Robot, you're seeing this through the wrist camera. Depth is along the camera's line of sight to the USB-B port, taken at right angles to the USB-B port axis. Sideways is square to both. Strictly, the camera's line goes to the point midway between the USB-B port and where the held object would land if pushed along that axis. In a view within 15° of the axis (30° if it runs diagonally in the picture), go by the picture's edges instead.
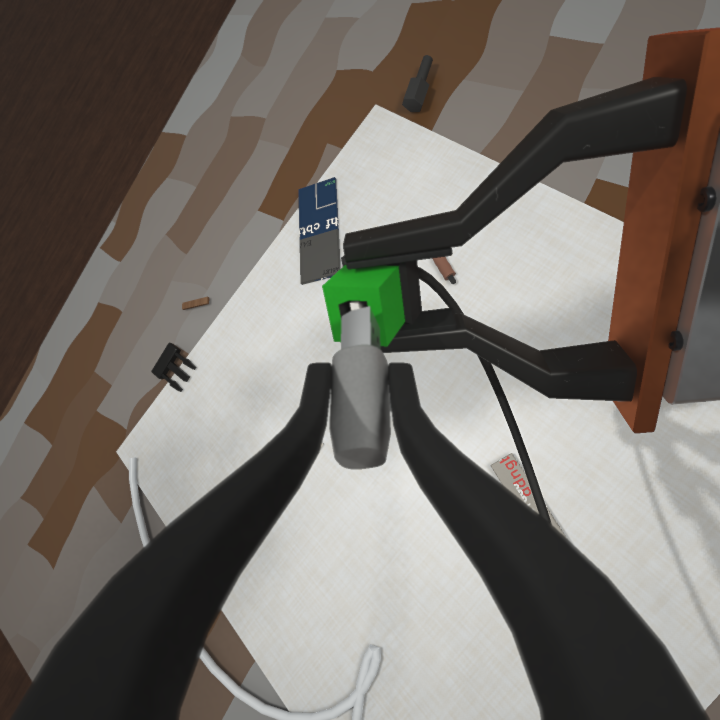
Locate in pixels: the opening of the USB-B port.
(354, 316)
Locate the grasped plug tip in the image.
(360, 319)
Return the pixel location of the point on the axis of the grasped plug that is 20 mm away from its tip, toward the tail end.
(360, 390)
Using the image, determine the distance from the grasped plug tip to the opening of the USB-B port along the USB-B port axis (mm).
3
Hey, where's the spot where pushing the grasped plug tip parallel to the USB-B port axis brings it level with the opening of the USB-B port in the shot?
(364, 314)
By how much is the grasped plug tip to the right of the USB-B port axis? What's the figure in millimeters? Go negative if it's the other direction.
2
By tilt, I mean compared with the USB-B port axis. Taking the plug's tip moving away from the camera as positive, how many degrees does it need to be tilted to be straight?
1.8°
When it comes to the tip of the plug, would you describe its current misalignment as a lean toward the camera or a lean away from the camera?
Toward
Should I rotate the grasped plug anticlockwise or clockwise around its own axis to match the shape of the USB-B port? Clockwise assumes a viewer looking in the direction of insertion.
Clockwise
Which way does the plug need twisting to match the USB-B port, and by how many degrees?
Clockwise, 4.6°
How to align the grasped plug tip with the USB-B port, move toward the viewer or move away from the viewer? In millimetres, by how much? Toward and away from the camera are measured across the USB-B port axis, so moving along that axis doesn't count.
2 mm away
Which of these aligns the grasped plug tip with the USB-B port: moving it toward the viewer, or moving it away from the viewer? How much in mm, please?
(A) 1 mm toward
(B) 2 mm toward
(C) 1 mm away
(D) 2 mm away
D
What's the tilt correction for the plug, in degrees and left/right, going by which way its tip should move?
29.4° right
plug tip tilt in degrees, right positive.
-29.4
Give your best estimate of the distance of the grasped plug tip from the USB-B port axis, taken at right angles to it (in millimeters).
3
